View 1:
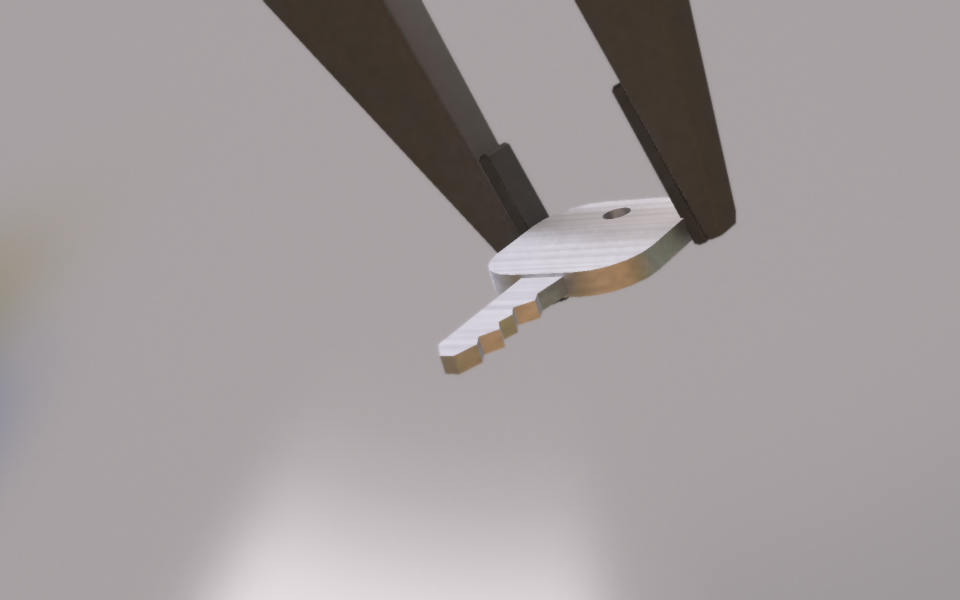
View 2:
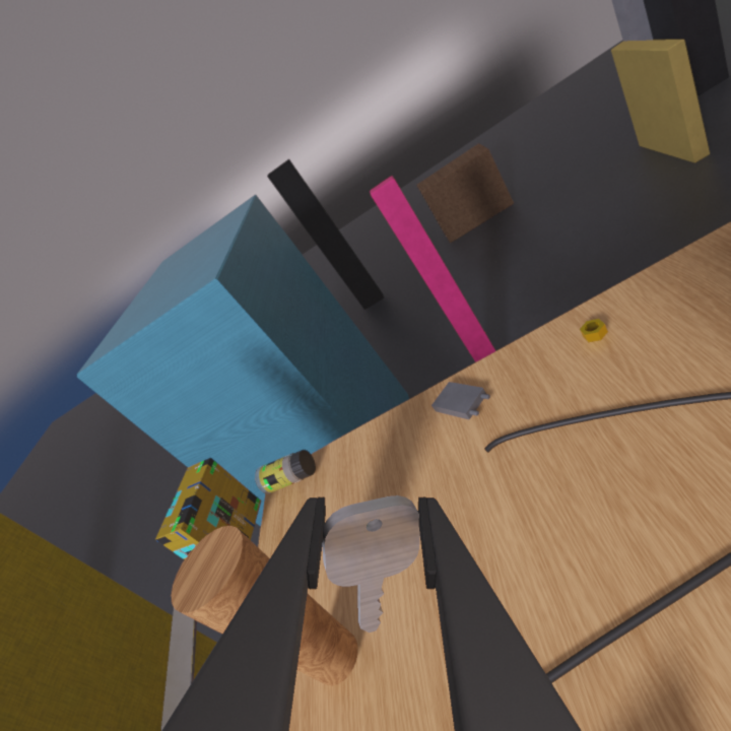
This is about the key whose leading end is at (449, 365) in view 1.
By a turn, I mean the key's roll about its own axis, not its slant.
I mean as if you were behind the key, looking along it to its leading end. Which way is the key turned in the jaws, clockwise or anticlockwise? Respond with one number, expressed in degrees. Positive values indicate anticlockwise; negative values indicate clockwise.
17
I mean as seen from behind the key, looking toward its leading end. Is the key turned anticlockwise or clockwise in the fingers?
anticlockwise
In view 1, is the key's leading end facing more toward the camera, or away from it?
toward
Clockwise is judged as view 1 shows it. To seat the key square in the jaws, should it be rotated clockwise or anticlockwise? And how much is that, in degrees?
17° anticlockwise
